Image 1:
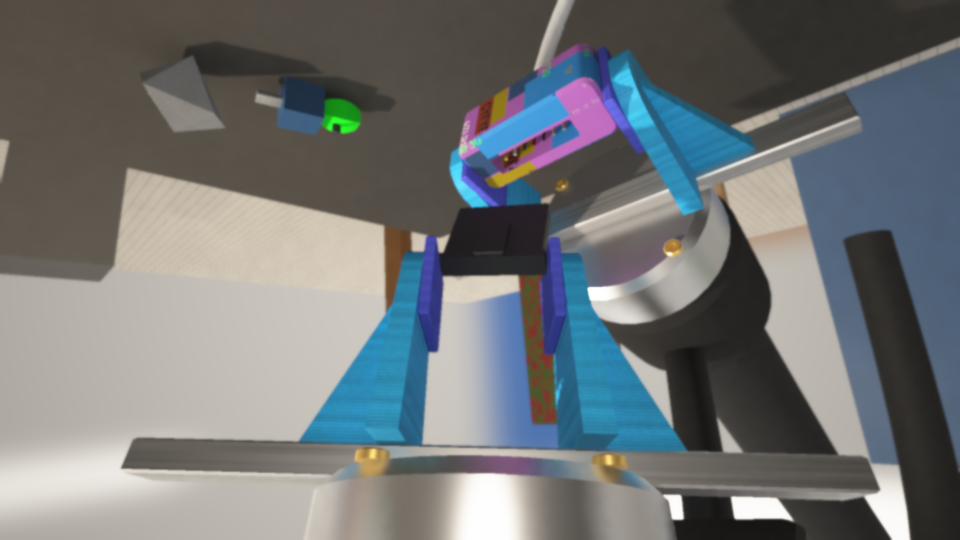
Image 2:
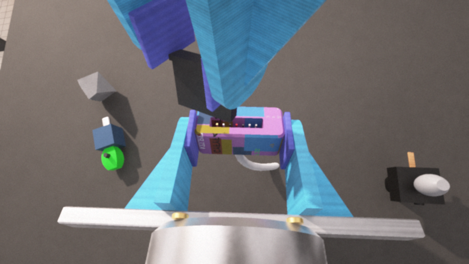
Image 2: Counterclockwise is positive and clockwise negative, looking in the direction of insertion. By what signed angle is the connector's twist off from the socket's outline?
-25°
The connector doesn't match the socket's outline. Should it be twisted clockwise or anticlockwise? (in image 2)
anticlockwise
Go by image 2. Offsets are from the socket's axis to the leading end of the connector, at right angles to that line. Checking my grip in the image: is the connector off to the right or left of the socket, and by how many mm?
Left, 12.2 mm
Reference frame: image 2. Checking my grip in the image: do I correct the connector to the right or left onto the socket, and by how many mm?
Right, 12.2 mm
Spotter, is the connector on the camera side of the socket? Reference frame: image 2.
Yes
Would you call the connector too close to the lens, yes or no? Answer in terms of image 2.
Yes
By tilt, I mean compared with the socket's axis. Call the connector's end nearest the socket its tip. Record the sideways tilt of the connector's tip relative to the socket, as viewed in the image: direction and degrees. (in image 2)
Left, 4°
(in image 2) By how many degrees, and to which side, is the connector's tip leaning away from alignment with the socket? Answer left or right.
4 degrees, left
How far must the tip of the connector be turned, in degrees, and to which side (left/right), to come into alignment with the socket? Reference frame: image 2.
4 degrees, right
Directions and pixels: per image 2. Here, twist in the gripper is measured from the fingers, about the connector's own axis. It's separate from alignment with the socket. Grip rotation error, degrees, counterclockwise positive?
+11°
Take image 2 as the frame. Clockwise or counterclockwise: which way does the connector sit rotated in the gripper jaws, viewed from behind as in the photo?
Counterclockwise
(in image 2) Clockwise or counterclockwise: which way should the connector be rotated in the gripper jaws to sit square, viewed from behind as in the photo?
Clockwise
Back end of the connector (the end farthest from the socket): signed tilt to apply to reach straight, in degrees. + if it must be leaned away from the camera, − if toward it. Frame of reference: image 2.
-11°
